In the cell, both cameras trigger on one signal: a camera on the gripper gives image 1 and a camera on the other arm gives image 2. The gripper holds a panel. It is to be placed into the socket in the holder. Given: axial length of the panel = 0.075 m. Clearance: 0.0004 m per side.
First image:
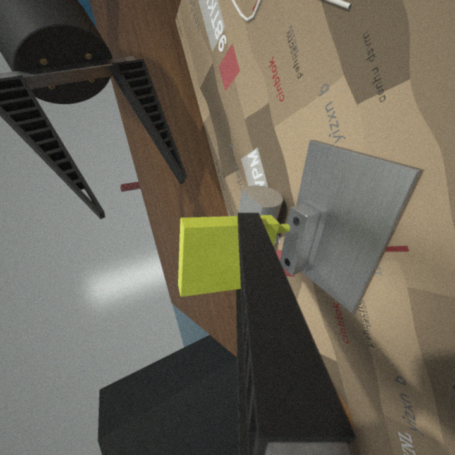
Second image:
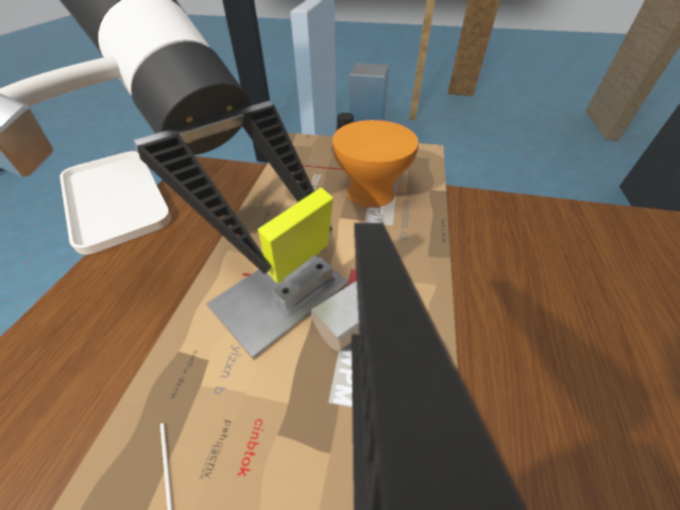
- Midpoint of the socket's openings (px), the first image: (291, 242)
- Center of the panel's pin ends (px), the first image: (281, 250)
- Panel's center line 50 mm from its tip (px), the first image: (217, 256)
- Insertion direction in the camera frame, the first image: [0.86, -0.24, 0.46]
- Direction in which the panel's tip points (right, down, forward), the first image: [0.95, -0.04, 0.32]
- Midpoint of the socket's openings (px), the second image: (303, 278)
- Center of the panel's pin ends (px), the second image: (299, 265)
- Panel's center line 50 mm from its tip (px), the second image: (298, 233)
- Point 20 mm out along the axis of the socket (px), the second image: (301, 263)
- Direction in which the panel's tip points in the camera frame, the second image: [-0.09, 0.49, 0.86]
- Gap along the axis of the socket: 13.5 mm
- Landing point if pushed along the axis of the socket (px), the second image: (300, 275)
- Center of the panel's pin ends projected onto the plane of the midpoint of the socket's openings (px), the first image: (294, 245)

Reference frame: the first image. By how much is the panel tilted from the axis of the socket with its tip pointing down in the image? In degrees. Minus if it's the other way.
14

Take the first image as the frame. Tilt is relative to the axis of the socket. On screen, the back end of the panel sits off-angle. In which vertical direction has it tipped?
Up

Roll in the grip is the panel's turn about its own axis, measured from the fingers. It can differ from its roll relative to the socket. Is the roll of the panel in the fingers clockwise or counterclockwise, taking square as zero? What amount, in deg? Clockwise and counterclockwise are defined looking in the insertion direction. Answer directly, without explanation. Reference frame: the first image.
Counterclockwise, 1°

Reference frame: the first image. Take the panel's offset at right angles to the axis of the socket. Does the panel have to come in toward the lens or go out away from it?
out

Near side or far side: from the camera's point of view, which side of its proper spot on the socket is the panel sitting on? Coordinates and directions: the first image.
Near side

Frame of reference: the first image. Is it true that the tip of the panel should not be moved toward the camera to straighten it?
Yes
